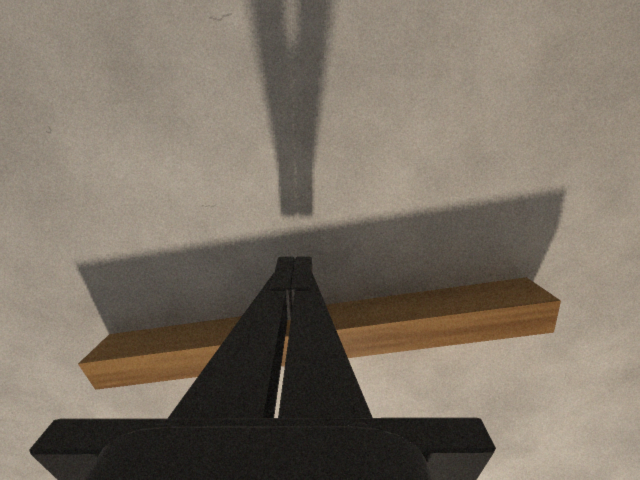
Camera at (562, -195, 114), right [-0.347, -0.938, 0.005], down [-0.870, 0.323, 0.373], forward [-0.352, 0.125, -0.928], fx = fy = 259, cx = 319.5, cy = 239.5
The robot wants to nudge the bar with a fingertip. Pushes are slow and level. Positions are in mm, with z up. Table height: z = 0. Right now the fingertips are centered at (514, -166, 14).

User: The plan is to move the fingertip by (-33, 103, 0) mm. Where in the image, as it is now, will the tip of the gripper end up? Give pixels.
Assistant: (139, 382)

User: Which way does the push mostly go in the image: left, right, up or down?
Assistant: left

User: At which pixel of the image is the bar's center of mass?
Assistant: (310, 333)

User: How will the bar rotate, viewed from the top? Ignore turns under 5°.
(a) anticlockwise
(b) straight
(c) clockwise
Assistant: a

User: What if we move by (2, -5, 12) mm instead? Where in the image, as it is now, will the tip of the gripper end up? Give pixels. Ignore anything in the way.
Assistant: (303, 278)

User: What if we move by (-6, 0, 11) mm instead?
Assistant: (299, 296)
